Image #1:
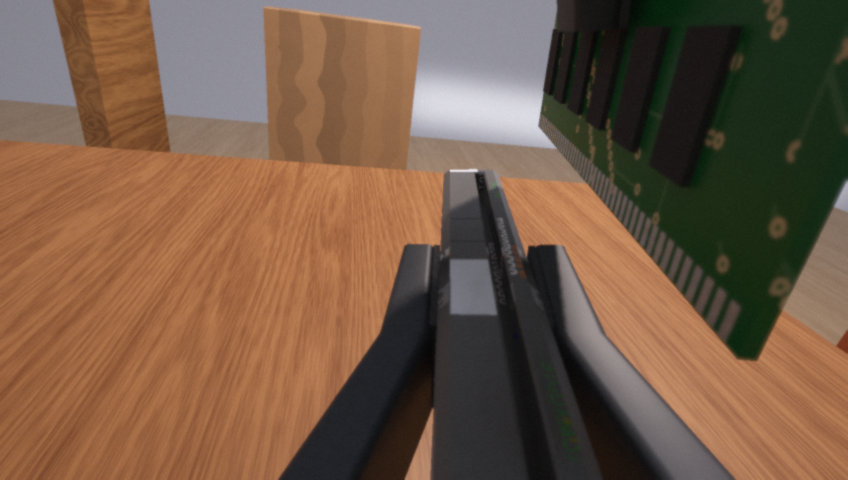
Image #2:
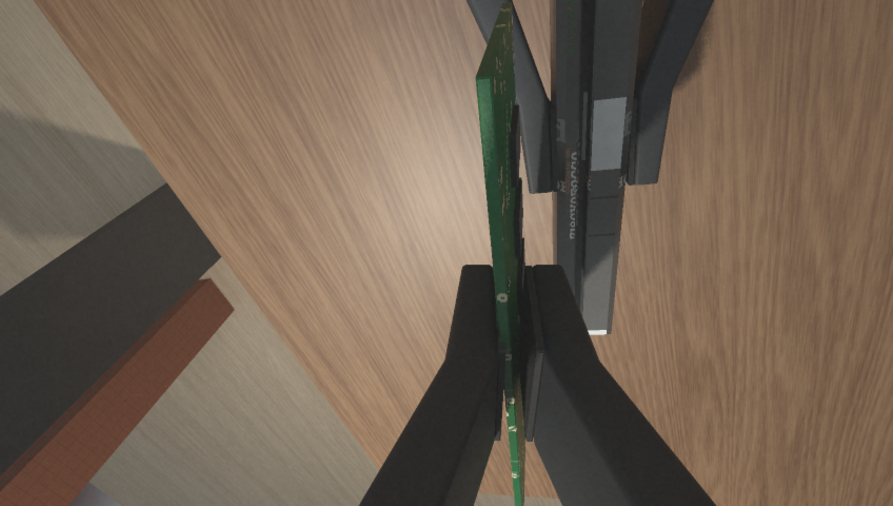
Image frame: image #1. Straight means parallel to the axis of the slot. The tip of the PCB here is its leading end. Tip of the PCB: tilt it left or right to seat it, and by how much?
Right by 4°
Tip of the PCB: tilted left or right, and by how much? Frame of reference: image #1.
Left by 4°
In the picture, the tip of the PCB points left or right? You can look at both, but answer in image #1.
left
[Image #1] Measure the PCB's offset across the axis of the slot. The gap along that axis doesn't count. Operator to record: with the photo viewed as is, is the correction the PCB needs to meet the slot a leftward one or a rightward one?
Leftward
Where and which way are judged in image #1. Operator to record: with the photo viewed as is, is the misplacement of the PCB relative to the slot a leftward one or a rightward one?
Rightward
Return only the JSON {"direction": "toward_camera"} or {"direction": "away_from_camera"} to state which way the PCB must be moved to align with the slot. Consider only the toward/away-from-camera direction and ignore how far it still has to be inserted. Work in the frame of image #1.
{"direction": "toward_camera"}
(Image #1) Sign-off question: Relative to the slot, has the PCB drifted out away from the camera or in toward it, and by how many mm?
Out away from the camera, 6.3 mm
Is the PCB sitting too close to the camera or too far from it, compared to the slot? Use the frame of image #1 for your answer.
Too far
